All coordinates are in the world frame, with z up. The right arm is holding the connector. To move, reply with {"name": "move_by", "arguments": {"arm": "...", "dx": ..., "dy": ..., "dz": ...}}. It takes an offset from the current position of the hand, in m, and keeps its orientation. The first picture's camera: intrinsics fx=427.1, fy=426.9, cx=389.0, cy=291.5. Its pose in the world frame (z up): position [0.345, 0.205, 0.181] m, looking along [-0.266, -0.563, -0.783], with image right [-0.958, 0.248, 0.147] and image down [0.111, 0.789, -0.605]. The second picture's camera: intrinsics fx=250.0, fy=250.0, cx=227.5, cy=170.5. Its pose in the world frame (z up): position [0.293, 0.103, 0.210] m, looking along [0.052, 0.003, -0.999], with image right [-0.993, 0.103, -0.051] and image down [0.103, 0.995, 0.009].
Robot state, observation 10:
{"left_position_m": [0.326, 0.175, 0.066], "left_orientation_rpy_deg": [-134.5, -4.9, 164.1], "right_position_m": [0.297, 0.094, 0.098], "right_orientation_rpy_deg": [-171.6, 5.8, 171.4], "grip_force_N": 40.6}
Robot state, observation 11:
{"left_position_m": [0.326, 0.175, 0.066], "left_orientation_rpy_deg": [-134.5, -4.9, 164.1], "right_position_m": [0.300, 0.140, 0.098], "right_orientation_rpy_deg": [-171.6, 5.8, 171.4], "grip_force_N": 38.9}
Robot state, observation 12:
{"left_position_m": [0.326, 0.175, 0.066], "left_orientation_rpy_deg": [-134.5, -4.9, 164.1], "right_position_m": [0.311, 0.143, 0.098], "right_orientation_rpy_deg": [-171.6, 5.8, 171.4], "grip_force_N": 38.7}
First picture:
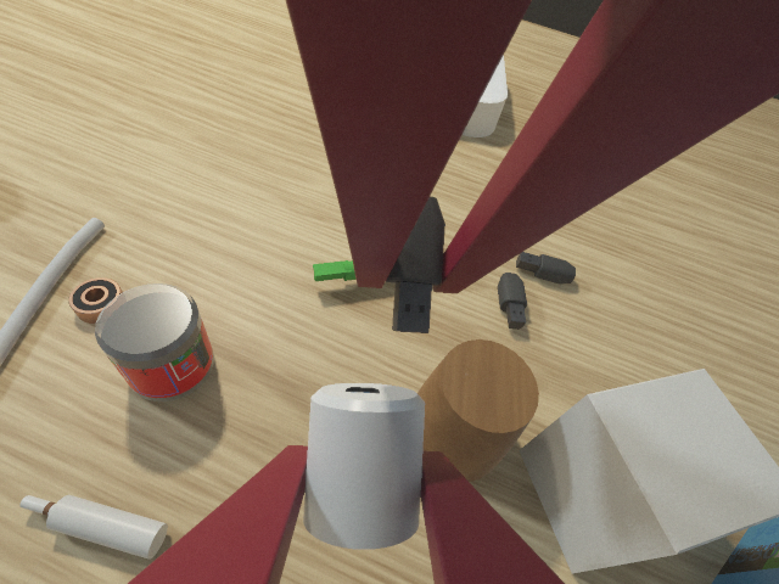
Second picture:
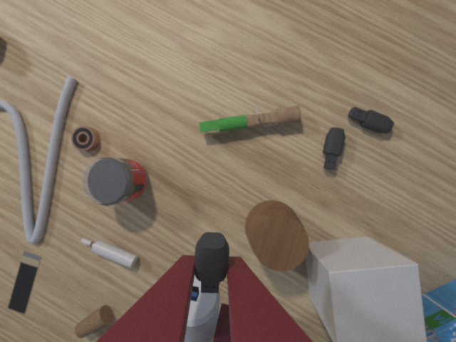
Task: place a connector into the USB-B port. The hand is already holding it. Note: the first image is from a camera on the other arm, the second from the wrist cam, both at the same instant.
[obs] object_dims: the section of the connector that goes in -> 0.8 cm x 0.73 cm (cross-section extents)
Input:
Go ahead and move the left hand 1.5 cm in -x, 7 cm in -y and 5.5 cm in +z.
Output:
{"name": "move_by", "arguments": {"arm": "left", "dx": -0.015, "dy": -0.070, "dz": 0.055}}
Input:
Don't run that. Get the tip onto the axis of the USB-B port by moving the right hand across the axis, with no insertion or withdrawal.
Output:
{"name": "move_by", "arguments": {"arm": "right", "dx": 0.009, "dy": -0.004, "dz": -0.003}}
